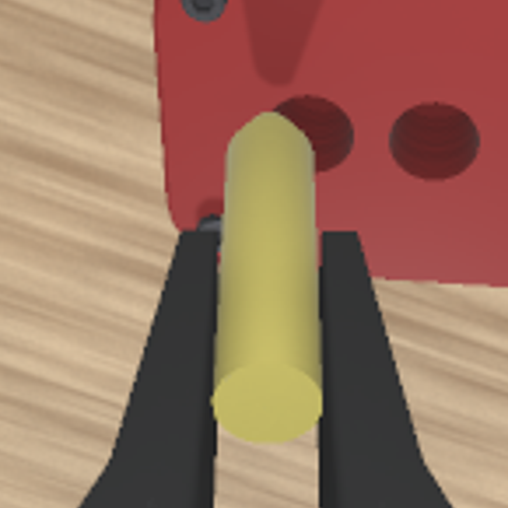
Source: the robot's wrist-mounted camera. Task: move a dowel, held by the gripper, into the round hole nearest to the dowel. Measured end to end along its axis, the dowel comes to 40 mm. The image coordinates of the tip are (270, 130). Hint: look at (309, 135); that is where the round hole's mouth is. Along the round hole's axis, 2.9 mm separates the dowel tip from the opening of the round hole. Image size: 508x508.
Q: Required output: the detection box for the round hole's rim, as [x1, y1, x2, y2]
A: [265, 95, 353, 172]
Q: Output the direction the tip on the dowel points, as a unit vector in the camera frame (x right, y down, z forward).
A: [-0.01, -0.62, 0.79]
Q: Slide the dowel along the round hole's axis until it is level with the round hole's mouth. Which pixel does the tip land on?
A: (274, 115)
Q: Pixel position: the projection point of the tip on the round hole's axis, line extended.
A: (306, 150)
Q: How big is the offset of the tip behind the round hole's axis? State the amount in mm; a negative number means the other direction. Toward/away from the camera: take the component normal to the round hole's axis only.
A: -1
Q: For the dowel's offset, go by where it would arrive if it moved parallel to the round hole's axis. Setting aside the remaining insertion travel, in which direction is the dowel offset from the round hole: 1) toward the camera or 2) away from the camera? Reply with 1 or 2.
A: 1
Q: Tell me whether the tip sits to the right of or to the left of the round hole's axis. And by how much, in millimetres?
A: 4 mm left
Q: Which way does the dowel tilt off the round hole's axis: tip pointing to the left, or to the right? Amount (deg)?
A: 7° left
